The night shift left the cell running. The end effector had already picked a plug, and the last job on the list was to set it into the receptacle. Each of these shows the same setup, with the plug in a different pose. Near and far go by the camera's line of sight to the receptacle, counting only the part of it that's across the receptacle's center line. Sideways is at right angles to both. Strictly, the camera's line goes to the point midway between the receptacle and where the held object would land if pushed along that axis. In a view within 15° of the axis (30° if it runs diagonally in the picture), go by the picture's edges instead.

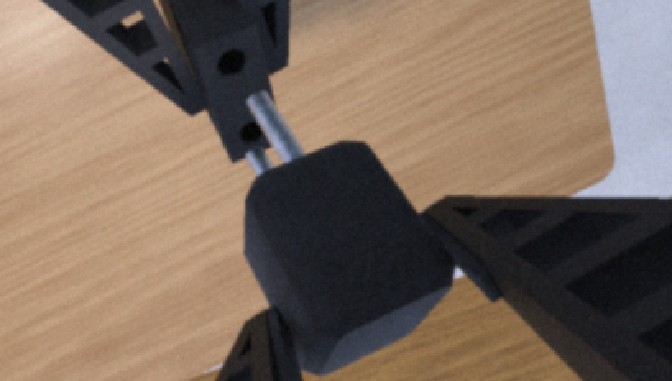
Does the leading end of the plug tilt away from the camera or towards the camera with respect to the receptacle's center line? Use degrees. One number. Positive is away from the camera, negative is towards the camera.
-15.9
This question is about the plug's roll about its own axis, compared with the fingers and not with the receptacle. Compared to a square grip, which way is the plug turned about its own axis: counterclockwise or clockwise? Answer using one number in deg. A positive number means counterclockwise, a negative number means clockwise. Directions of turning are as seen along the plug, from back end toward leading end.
-22.8
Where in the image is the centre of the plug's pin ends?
(254, 126)
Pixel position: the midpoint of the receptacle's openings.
(243, 100)
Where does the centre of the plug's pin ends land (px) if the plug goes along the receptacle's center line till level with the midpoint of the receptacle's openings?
(247, 114)

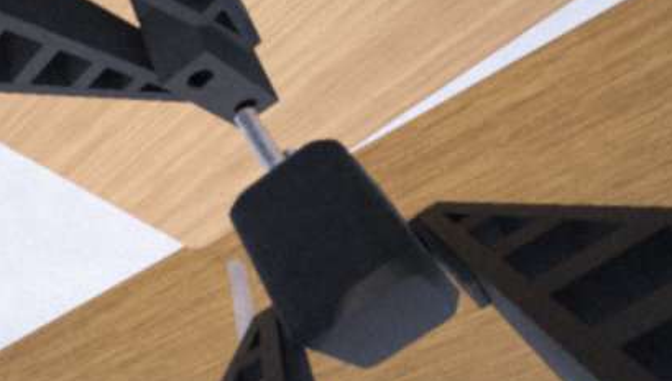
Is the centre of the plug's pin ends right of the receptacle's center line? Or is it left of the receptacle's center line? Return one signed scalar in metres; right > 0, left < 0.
0.0046
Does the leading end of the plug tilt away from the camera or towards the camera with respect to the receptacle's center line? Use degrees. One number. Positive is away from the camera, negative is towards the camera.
10.1
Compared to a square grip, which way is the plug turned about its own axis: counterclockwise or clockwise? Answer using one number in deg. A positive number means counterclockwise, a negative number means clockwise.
6.1
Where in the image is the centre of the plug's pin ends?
(266, 135)
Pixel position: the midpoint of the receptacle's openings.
(224, 94)
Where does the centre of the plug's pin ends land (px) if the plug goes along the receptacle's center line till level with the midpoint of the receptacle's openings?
(240, 80)

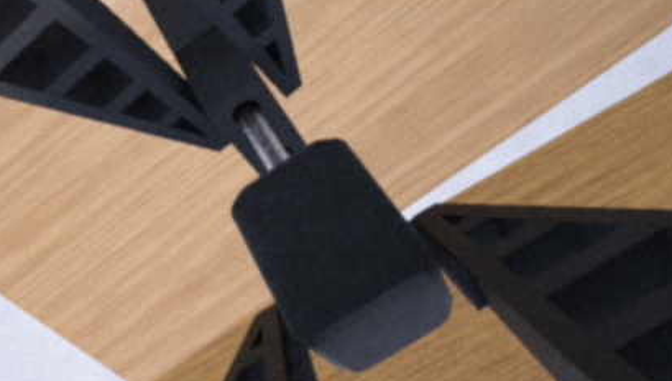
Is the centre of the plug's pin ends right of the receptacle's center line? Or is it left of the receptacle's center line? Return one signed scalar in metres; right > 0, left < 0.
0.0000
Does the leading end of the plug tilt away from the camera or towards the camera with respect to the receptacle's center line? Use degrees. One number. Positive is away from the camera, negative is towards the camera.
0.0
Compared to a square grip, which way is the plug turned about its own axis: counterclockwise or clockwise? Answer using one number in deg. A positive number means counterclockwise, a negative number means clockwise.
0.0
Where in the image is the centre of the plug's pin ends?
(264, 136)
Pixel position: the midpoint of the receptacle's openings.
(264, 136)
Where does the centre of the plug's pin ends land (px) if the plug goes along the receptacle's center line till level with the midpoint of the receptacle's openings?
(264, 136)

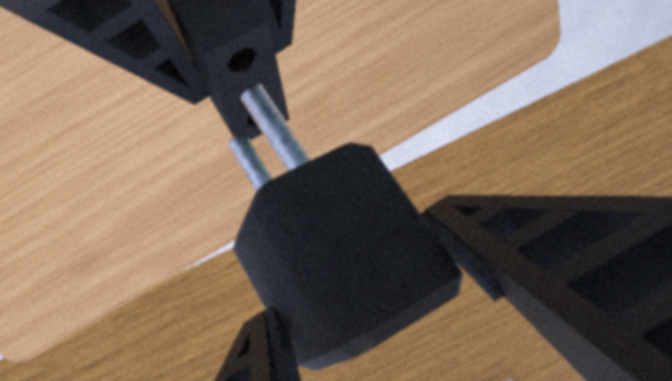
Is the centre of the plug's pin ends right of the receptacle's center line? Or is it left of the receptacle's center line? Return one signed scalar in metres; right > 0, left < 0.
-0.0041
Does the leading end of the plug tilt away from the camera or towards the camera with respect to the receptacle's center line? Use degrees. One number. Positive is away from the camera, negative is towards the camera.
-12.8
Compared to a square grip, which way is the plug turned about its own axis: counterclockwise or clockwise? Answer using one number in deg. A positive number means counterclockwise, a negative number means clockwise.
-26.1
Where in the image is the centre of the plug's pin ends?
(242, 116)
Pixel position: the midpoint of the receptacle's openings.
(251, 91)
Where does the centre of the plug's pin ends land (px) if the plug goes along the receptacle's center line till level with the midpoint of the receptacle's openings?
(234, 103)

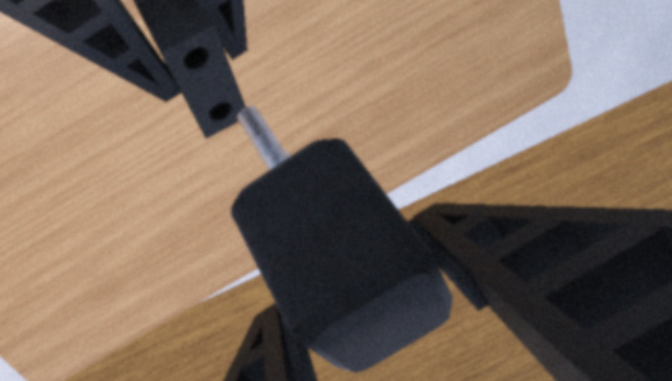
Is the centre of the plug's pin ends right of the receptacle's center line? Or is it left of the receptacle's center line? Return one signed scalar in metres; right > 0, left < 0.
0.0047
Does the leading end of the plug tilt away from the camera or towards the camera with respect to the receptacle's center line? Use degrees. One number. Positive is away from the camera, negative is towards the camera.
0.0
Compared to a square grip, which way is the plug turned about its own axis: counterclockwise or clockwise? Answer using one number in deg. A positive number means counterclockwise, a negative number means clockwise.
0.0
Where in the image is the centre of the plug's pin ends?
(264, 136)
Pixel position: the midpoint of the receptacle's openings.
(209, 87)
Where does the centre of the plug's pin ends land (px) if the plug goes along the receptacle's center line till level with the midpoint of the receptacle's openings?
(228, 78)

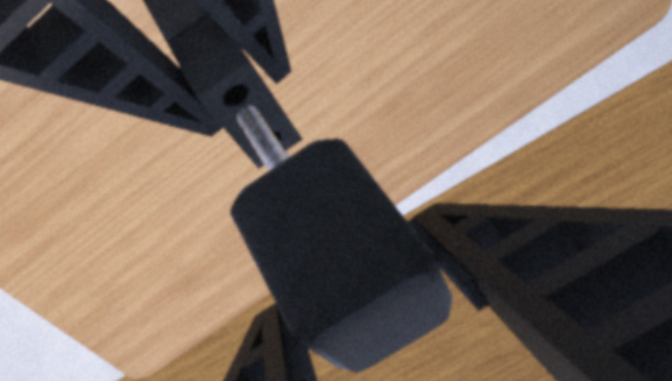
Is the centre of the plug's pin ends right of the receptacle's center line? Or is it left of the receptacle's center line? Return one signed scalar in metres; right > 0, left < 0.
-0.0002
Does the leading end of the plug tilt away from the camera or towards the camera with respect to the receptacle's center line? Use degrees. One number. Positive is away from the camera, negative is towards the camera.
-0.2
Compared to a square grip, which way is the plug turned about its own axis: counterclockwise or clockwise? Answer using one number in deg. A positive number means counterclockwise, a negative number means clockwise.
0.0
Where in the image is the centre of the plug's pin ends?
(263, 136)
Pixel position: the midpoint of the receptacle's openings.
(254, 120)
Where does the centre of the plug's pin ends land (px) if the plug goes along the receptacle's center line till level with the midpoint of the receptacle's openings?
(253, 119)

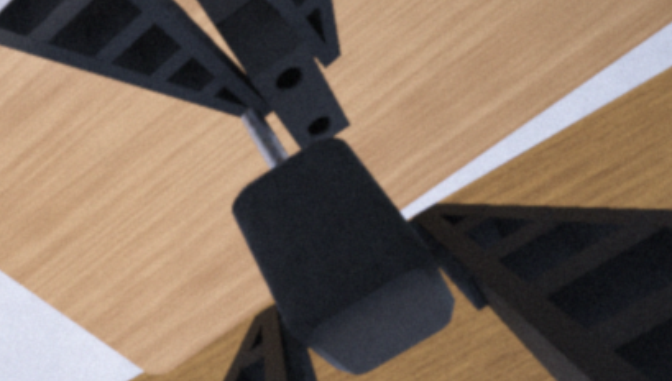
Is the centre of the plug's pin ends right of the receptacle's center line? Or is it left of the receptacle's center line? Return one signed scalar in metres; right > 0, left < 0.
-0.0105
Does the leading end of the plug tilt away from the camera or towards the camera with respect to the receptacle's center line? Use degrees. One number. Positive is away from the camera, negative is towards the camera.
3.0
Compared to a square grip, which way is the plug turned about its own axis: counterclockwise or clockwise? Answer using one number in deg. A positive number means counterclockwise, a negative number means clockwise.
0.0
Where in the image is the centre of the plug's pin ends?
(269, 140)
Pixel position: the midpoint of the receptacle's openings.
(305, 104)
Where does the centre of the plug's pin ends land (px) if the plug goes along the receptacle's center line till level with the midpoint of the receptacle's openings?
(264, 132)

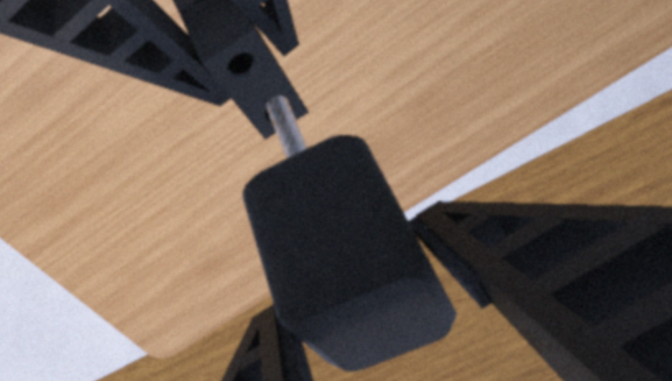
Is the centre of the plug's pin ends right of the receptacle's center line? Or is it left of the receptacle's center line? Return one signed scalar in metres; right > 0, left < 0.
0.0022
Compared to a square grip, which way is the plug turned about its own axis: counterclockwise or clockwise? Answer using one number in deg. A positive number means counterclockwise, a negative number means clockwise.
-0.4
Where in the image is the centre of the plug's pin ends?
(293, 128)
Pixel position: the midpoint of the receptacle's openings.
(260, 90)
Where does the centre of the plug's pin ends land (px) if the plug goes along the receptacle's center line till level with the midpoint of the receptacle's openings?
(272, 91)
